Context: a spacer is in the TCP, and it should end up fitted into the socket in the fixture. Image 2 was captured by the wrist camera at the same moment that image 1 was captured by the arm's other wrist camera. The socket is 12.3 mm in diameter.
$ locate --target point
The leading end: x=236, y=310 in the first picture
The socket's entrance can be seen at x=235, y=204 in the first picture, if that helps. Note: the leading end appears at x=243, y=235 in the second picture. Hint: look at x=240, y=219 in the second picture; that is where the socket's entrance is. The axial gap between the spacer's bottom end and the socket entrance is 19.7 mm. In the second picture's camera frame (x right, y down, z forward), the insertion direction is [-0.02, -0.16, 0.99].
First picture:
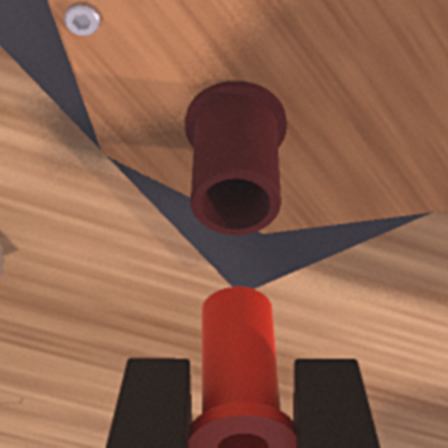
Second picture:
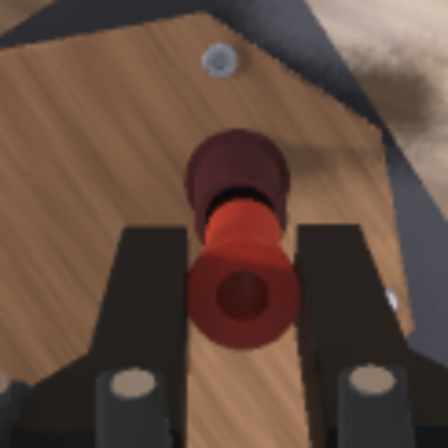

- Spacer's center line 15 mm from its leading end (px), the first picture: x=240, y=392
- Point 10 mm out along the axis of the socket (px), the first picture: x=235, y=246
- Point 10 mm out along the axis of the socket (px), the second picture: x=242, y=239
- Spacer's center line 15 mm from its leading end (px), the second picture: x=243, y=271
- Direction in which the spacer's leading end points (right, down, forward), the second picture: [0.01, -0.17, 0.99]
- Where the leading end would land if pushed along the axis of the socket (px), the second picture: x=239, y=196
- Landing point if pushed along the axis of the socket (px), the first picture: x=236, y=221
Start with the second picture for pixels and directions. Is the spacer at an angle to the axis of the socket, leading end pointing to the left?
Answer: No
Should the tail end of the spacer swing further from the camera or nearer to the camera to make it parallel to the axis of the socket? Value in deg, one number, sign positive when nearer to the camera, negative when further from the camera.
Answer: 0.0
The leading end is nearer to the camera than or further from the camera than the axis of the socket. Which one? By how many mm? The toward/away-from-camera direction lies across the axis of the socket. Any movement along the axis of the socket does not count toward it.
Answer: 4 mm nearer
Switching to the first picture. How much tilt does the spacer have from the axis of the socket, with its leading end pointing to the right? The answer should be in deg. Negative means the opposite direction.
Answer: -1.9
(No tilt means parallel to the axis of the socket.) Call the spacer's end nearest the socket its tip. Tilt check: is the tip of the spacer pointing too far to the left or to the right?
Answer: left
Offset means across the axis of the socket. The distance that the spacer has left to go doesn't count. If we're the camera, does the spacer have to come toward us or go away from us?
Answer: toward us
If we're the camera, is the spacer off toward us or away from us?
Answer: away from us
